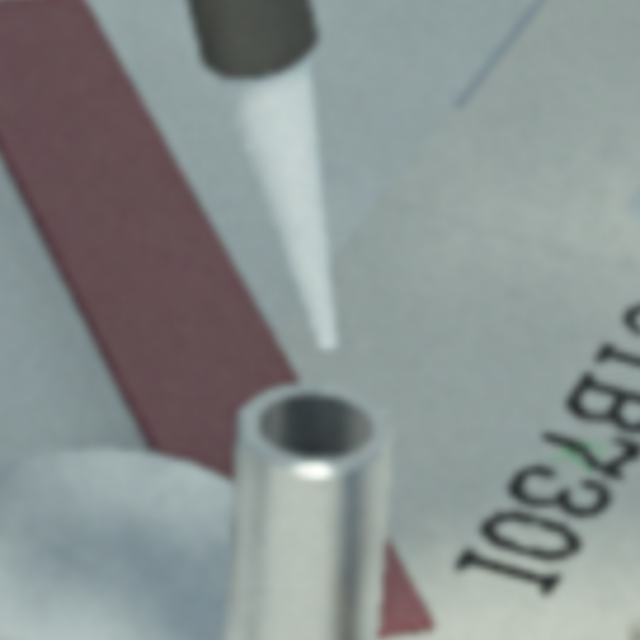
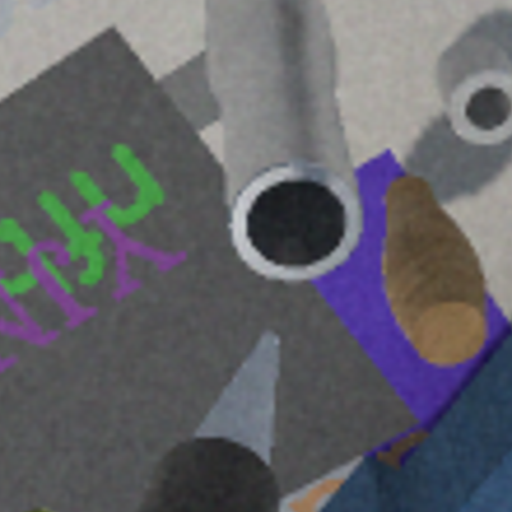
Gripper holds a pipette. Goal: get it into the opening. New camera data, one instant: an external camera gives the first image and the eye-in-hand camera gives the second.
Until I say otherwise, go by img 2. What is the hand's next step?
Swing the pipette's rear end 10° right and 10° away from the camera, pivoting on its tip. Move the pipette 0.0048 m right and 0.0061 m toward the camera. Then guide it straight in.
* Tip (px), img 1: (327, 344)
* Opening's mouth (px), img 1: (315, 426)
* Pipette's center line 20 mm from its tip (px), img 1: (290, 183)
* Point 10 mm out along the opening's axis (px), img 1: (321, 349)
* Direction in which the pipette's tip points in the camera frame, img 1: [0.16, 0.82, 0.55]
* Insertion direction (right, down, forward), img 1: [-0.08, 0.82, 0.57]
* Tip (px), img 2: (270, 339)
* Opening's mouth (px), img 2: (296, 223)
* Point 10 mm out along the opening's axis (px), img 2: (302, 264)
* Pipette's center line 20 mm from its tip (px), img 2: (243, 416)
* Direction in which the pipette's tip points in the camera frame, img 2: [0.16, -0.30, 0.94]
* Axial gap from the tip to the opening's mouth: 0.0159 m
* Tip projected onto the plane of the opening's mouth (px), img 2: (263, 270)
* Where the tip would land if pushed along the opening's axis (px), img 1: (318, 467)

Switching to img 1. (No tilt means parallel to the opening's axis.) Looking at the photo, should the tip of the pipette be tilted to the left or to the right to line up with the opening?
To the left.

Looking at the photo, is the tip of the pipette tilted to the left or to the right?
To the right.

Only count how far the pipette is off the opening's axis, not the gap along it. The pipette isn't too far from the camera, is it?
No, it isn't.

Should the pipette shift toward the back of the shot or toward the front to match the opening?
Toward the back
